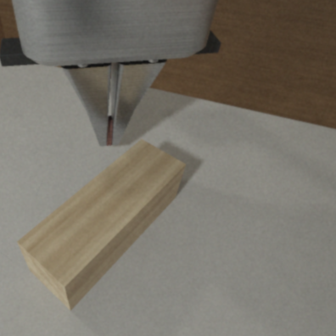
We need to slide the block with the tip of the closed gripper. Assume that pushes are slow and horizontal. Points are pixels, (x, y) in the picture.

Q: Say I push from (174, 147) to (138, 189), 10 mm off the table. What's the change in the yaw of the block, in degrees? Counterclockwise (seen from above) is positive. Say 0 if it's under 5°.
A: 0
